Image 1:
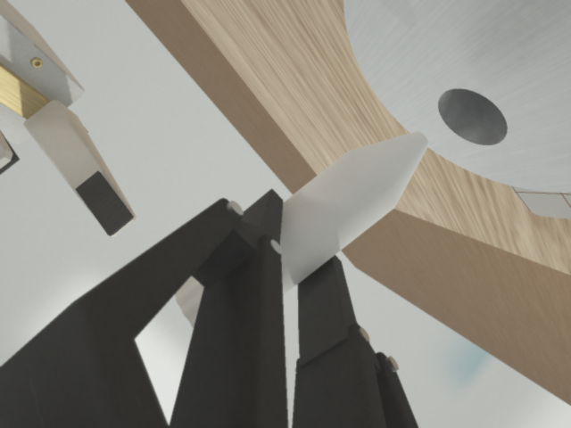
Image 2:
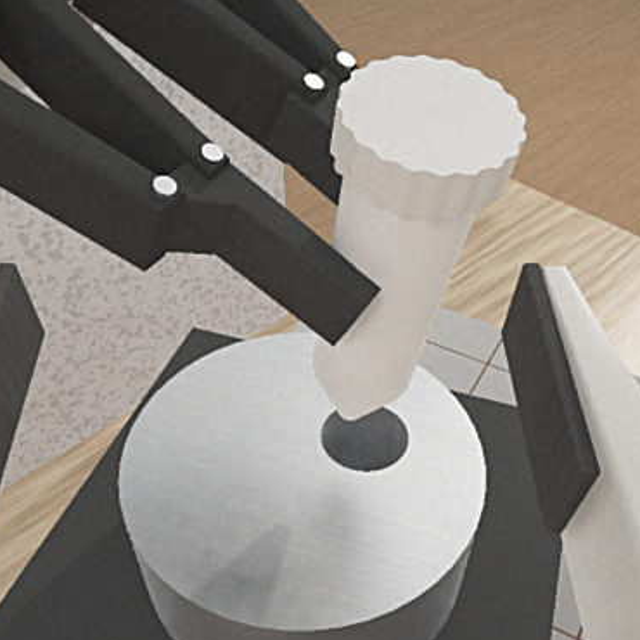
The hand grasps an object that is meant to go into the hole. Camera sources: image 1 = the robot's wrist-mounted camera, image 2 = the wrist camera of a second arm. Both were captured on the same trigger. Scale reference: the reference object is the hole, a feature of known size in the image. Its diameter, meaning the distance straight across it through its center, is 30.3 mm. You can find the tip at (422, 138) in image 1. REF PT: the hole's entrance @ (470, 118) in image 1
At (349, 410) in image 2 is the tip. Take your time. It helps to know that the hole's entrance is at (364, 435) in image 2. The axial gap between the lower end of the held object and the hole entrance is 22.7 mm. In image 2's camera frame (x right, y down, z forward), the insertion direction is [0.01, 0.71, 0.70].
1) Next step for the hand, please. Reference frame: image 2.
Swing the object's back end 7 deg left and 10 deg farther from the camera, pivoting on its tip. Shift the object 5 mm right and 9 mm farther from the camera. Then guide it straight in.
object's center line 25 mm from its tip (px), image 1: (371, 178)
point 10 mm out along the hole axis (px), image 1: (455, 135)
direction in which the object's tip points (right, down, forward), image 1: [0.78, -0.62, -0.02]
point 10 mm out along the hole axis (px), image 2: (365, 416)
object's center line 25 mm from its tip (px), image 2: (362, 365)
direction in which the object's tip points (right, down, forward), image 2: [-0.09, 0.57, 0.82]
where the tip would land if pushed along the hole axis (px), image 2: (347, 455)
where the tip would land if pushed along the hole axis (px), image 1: (458, 98)
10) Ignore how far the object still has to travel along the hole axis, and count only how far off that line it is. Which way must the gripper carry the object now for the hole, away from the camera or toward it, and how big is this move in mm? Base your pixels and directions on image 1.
Away from the camera, 5 mm.
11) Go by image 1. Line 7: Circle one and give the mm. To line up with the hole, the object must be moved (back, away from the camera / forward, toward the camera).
Back, away from the camera, 5 mm
